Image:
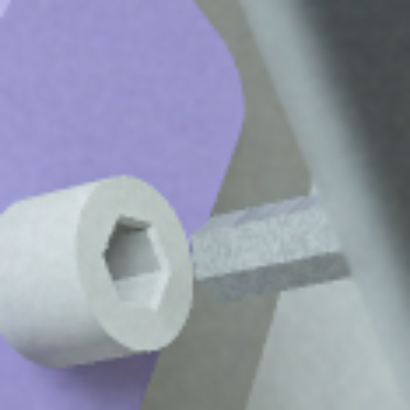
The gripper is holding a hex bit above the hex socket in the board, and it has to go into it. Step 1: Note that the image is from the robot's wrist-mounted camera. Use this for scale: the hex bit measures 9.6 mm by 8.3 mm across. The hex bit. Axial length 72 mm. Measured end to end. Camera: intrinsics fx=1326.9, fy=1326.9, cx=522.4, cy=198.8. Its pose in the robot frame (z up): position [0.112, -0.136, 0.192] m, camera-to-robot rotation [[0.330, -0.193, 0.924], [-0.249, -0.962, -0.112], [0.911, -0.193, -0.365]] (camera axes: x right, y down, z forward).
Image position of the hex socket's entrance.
(137, 263)
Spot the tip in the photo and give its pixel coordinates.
(212, 260)
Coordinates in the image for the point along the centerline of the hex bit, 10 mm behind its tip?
(289, 244)
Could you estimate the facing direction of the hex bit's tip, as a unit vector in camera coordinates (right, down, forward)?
[-0.91, 0.19, 0.38]
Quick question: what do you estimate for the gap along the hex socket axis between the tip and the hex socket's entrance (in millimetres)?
7.6 mm
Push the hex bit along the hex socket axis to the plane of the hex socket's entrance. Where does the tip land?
(157, 272)
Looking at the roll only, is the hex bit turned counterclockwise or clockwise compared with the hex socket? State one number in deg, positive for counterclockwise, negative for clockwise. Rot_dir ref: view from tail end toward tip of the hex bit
-24
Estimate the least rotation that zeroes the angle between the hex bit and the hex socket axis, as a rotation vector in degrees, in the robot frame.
[0, 1, 0]
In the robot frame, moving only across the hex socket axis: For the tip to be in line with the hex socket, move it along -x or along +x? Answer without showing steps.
-x
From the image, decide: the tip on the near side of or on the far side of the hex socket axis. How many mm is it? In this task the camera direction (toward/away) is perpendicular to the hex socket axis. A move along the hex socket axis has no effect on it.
Far side, 2.9 mm
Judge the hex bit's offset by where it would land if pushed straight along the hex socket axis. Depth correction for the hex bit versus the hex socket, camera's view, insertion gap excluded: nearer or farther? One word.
nearer
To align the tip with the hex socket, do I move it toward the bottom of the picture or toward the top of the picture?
Up
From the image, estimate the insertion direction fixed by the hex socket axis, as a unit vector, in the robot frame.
[0.00, 0.00, -1.00]
